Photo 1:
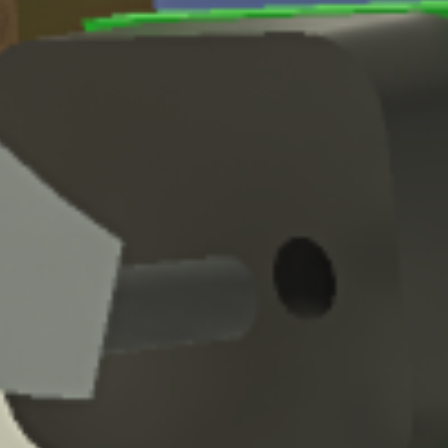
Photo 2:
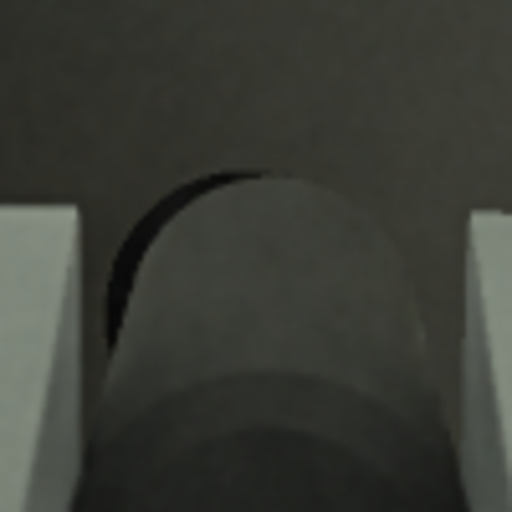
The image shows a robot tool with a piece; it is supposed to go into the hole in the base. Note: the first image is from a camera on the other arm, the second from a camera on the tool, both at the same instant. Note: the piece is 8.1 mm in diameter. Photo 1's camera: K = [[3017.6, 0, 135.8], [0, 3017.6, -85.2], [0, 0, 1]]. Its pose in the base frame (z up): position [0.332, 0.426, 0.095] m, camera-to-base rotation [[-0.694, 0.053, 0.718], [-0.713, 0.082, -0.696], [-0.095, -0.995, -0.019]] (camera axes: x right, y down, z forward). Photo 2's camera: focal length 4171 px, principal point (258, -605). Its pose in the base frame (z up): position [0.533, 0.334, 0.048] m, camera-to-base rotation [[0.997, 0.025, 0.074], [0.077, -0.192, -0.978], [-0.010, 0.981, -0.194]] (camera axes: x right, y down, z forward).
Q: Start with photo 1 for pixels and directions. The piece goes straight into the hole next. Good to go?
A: No. Tilt the piece's tail end 5° toward the bottom of the picture and 6° away from the viewer, pivoting on its tip. Then slide it straight in.
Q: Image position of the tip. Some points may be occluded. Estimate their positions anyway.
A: (232, 297)
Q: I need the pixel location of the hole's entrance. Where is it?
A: (304, 278)
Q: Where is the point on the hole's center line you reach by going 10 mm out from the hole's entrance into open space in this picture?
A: (236, 295)
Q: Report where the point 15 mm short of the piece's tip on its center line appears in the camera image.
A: (133, 308)
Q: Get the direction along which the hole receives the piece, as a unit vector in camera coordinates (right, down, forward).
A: [0.71, -0.08, 0.70]
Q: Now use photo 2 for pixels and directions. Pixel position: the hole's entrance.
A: (244, 313)
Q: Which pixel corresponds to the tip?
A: (272, 318)
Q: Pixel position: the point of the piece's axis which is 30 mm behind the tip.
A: (270, 499)
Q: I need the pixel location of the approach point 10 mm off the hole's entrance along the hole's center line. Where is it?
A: (270, 321)
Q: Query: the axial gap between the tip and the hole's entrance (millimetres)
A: 10.5 mm
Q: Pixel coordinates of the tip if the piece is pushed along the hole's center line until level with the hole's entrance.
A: (245, 310)
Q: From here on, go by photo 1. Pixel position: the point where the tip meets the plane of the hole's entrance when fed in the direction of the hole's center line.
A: (304, 279)
